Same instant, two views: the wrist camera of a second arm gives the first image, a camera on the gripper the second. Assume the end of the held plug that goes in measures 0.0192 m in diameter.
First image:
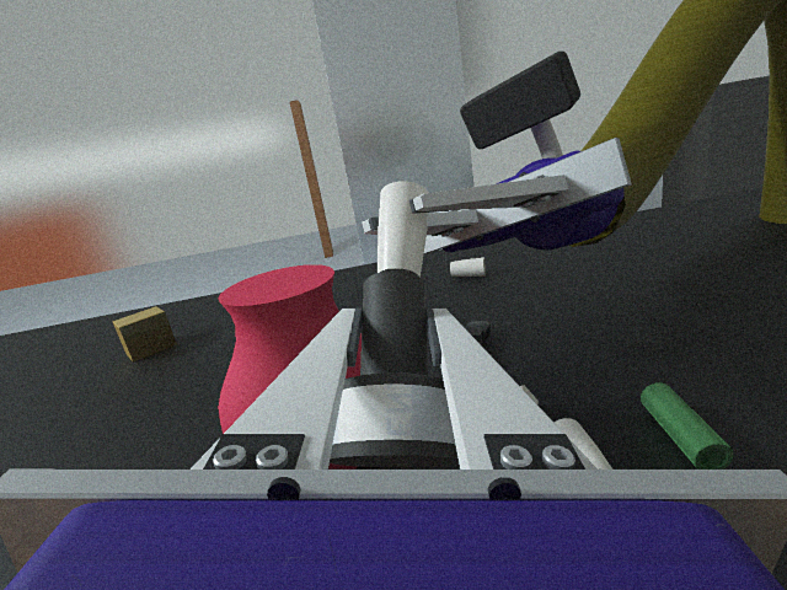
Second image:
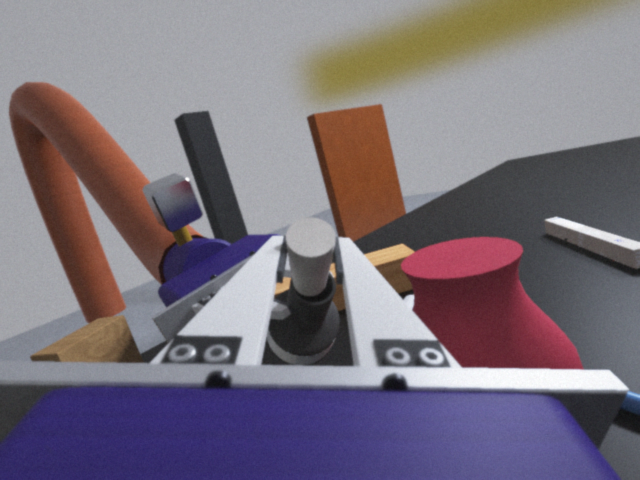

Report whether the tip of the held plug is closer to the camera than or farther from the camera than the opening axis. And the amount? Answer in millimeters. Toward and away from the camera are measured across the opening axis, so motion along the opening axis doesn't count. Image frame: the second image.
Closer, 0.6 mm
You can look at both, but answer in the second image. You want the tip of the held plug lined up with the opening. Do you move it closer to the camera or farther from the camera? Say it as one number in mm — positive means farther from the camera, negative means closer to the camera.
0.6
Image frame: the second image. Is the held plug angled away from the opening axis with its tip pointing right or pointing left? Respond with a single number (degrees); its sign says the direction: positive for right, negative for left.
6
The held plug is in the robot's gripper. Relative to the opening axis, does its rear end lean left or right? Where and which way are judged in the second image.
Left
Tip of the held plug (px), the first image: (398, 277)
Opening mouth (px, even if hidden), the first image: (394, 284)
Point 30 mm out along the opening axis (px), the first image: (394, 219)
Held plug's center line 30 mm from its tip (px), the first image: (404, 209)
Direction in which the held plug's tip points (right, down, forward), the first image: [-0.08, 0.93, -0.36]
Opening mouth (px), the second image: (313, 284)
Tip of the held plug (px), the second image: (309, 281)
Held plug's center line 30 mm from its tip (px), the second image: (310, 245)
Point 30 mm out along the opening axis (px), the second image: (322, 249)
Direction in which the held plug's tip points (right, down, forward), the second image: [-0.04, 0.61, 0.80]
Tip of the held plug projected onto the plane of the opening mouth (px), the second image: (309, 284)
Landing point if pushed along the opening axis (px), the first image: (398, 283)
